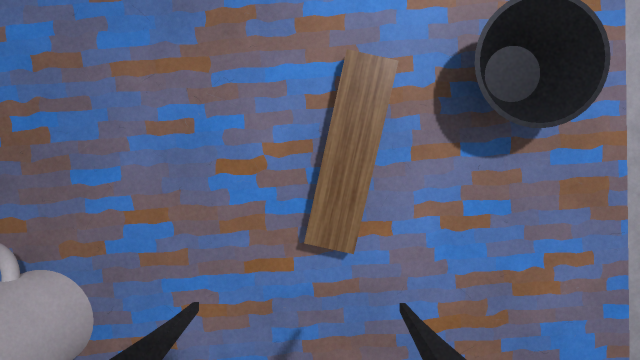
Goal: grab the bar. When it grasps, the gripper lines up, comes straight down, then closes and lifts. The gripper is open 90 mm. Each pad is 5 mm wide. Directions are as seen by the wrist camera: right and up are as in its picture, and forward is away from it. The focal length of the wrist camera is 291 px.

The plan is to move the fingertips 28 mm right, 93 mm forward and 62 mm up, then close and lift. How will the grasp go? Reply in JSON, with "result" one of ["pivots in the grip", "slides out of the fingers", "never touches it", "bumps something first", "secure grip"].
{"result": "secure grip"}

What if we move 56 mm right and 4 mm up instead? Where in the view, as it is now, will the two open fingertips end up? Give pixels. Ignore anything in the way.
(323, 298) and (524, 298)

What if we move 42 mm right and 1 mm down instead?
(292, 307) and (493, 308)

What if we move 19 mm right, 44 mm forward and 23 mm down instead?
(261, 312) and (410, 312)

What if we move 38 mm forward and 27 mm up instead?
(226, 231) and (381, 231)
